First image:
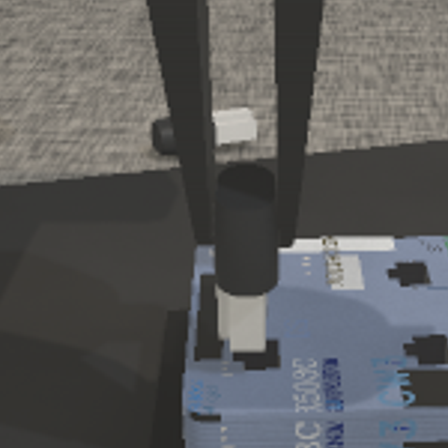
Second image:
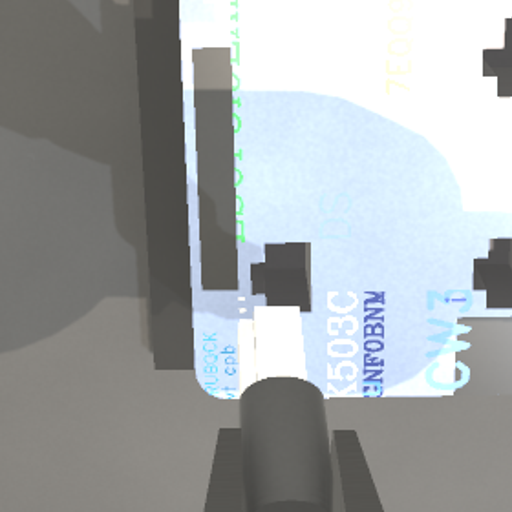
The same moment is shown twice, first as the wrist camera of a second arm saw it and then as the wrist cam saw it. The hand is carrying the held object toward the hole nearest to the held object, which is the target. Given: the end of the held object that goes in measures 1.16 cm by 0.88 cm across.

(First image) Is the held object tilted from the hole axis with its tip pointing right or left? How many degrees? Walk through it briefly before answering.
Tip at [248, 330]
30 mm back along its center line: [246, 206]
If it were straight, that would be at [243, 184]
The difference has a component of 1.7 px right
At about 5.64 px/mm, that's 1.7 / 5.64 = 0.3 mm
Its tail end leans asin(0.3 / 30) = 1° that way, so its tip points left
=> Left, 1°
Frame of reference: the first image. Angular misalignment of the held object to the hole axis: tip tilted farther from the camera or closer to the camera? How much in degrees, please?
Farther, 15°
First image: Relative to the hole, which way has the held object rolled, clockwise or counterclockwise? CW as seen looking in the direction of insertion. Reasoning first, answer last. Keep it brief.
Across its tip, its midline runs from [225, 330] to [271, 331]
Matched to the hole, that would run from [225, 331] to [271, 330]
So it's rolled about 2° clockwise
=> Clockwise
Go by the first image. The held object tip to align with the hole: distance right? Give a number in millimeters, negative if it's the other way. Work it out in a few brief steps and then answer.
Tip at [248, 330], hole at [262, 354]
Gap along the axis ≈ 8.1 mm
Pushed straight in, it lands at [249, 367]
Its miss has a component of 12.6 px left
Scale that way ≈ 5.11 px/mm
Offset = 12.6 / 5.11 = 2.5 mm
=> 2.5
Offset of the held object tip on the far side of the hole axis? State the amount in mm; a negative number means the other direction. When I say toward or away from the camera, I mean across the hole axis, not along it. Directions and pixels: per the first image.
-4.9
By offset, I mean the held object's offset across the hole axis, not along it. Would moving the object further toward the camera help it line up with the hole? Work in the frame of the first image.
No
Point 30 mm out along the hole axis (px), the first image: [258, 214]
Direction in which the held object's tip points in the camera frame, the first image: [-0.03, 0.74, 0.67]
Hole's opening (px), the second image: [288, 278]
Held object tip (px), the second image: [274, 333]
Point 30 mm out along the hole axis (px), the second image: [299, 387]
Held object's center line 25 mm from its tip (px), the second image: [285, 473]
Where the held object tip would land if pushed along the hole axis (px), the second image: [273, 306]
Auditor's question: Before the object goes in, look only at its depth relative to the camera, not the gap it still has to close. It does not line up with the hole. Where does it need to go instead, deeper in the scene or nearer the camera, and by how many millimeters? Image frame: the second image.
Nearer the camera, 4.8 mm
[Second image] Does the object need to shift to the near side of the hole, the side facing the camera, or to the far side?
near
